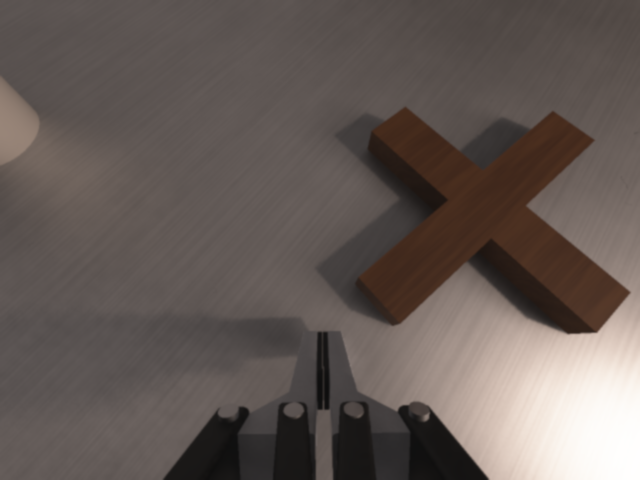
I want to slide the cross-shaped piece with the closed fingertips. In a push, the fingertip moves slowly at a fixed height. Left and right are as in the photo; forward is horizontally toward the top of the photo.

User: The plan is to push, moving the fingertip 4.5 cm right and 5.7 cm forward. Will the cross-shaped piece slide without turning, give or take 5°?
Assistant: No.
